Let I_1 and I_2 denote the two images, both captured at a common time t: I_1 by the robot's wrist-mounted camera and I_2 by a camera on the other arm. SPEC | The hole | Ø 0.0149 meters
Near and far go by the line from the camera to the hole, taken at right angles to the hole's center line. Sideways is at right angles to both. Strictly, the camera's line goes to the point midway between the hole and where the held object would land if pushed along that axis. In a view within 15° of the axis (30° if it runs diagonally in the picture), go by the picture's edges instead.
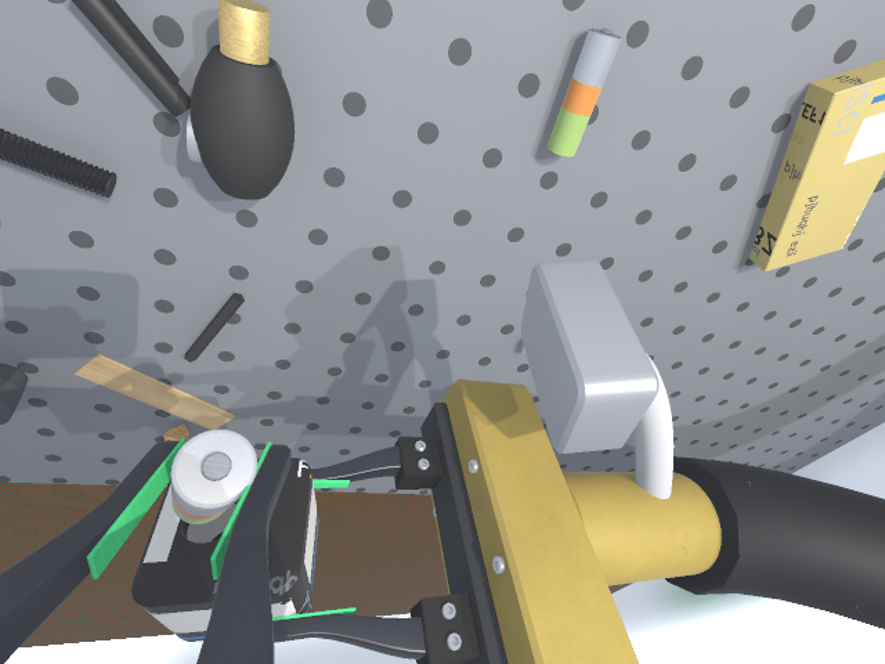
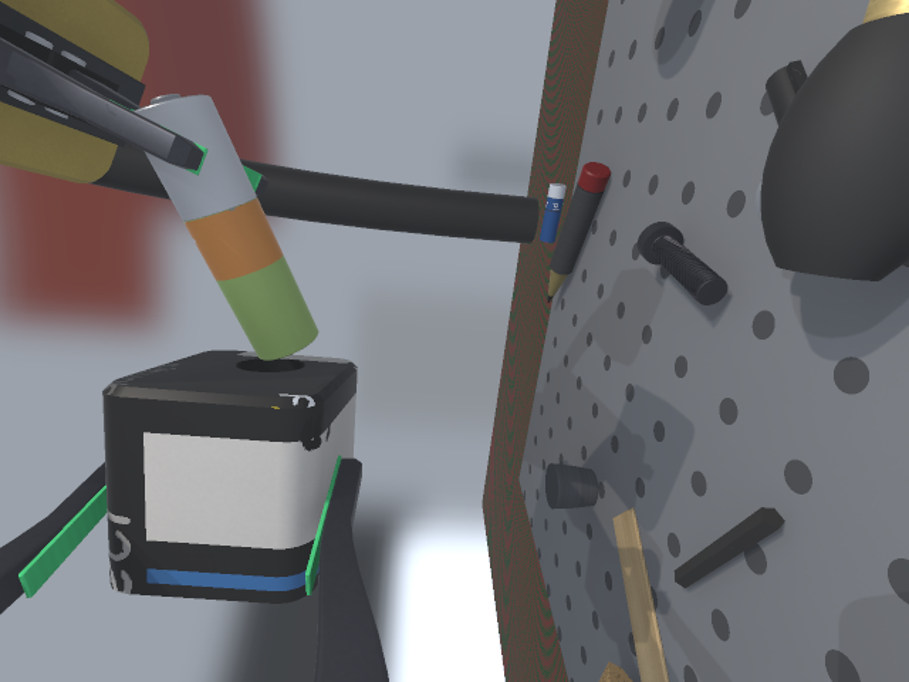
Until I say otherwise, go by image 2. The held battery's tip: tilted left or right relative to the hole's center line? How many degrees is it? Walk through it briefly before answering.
Tip at (289, 343)
50 mm back along its center line: (168, 105)
If it were straight, that would be at (294, 112)
The difference has a component of 122.3 px left
At about 5.79 px/mm, that's 122.3 / 5.79 = 21.1 mm
Its tail end leans asin(21.1 / 50) = 25° that way, so its tip points right
Final answer: right, 25 deg
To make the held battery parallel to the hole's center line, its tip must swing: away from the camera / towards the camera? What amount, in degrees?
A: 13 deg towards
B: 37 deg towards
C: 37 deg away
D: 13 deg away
A
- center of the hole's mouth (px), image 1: (209, 515)
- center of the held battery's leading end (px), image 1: (202, 496)
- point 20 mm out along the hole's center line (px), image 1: (190, 480)
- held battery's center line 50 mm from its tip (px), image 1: (216, 467)
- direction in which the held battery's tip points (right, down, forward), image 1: [-0.48, 0.40, 0.78]
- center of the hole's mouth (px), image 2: (271, 364)
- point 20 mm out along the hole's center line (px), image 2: (273, 276)
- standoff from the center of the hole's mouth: 4.8 mm
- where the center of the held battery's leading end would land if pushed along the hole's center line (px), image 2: (288, 364)
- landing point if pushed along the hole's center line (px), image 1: (206, 503)
